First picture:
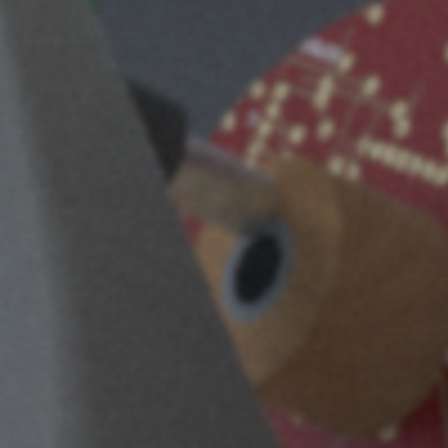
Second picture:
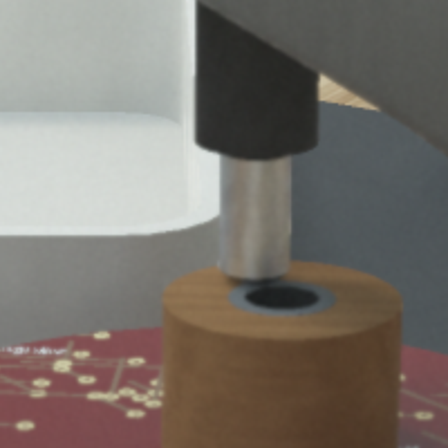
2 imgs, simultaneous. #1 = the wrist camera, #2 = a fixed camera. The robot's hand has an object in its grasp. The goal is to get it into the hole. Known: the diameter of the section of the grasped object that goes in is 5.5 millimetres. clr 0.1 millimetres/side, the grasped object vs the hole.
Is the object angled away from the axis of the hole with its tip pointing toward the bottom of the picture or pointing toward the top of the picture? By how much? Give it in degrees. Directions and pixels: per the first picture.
1° down
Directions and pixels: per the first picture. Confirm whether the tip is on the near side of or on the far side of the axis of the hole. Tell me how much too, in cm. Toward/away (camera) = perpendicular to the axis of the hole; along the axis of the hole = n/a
0.23 cm to the far side
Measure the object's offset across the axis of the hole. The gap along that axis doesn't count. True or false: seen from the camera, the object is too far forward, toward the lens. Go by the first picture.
False
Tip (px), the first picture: [261, 209]
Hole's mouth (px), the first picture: [257, 269]
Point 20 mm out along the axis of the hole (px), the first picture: [42, 174]
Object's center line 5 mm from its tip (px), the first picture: [210, 185]
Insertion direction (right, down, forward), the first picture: [0.83, 0.41, 0.38]
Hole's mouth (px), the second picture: [281, 298]
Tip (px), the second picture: [254, 277]
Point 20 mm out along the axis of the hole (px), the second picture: [286, 44]
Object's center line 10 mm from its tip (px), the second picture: [255, 153]
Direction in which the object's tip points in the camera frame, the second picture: [0.01, 0.96, 0.28]
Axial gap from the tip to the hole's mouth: 0.02 cm
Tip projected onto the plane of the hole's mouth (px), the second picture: [254, 279]
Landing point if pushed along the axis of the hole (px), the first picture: [263, 210]
